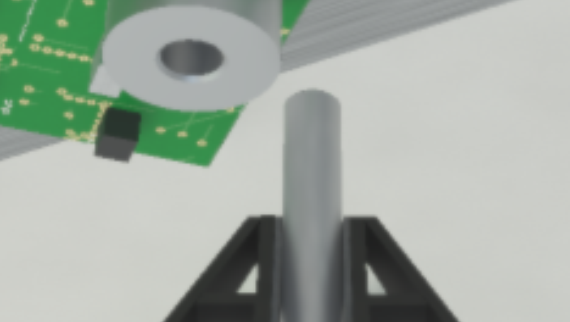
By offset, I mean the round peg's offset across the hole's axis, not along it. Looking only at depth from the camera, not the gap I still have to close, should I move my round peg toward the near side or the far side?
Toward the near side.
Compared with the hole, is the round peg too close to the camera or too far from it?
Too far
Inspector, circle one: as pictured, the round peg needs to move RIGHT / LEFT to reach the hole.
Left
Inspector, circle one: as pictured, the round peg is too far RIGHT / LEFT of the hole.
Right
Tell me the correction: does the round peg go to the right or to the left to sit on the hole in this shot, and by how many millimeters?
To the left, 14.9 millimeters
